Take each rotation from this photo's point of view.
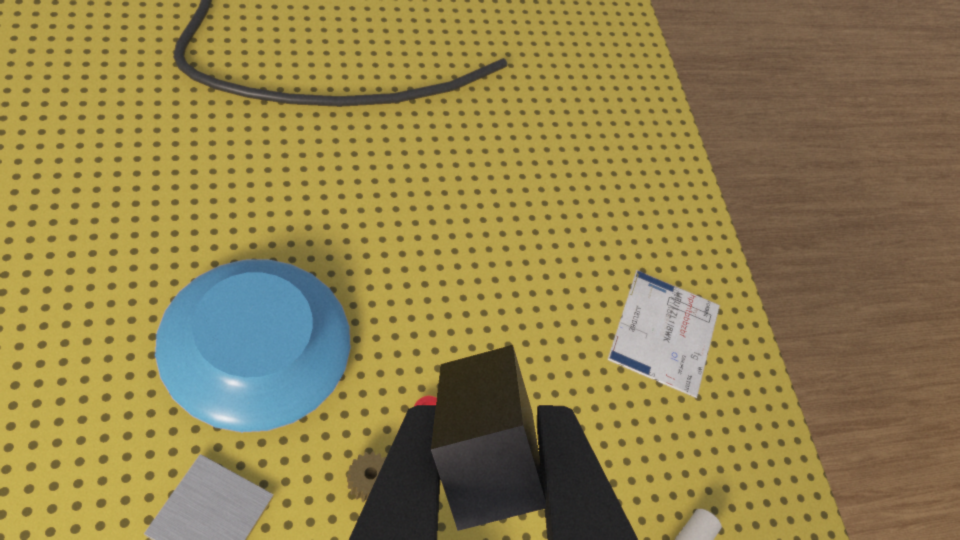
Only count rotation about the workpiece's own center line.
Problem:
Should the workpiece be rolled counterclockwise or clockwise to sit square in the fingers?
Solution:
clockwise
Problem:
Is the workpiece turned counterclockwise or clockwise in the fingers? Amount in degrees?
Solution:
counterclockwise, 16°
